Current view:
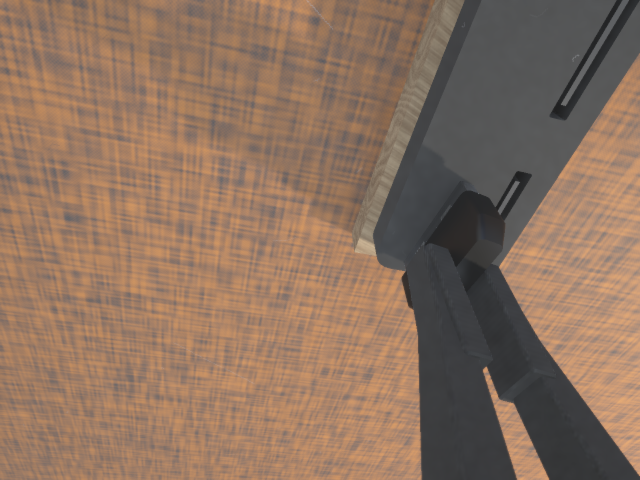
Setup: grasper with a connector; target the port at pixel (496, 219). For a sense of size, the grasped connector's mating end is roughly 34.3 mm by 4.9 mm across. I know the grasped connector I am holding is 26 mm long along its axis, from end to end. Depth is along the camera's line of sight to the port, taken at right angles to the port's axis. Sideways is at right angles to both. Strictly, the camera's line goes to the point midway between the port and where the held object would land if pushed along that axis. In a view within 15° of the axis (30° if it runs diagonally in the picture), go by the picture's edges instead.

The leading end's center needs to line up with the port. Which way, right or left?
right

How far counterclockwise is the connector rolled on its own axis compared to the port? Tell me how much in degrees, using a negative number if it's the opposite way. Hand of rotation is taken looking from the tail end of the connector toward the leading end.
-9

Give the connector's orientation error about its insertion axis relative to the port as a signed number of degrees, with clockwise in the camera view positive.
9°
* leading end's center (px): [436, 226]
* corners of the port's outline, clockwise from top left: [516, 170], [532, 174], [479, 261], [465, 259]
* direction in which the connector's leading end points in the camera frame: [-0.02, -0.61, 0.79]

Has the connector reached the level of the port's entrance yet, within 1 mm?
yes
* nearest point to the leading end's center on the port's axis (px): [496, 220]
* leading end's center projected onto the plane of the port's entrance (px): [436, 225]
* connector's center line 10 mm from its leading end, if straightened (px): [444, 245]
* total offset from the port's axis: 0.0190 m
